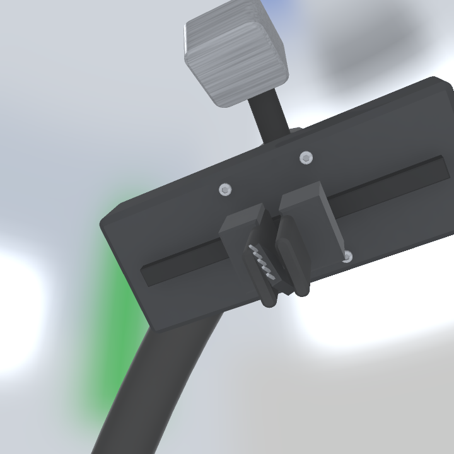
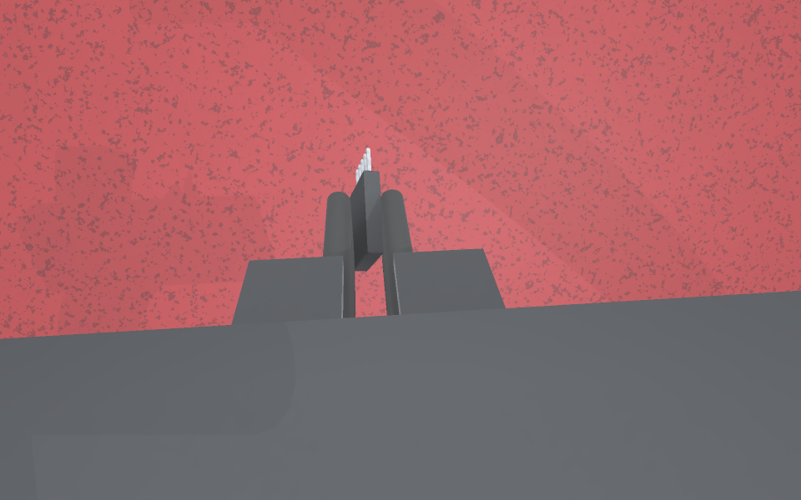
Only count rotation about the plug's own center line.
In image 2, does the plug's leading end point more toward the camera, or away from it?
Away
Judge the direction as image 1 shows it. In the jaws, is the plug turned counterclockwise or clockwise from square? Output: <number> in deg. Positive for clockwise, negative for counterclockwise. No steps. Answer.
-15
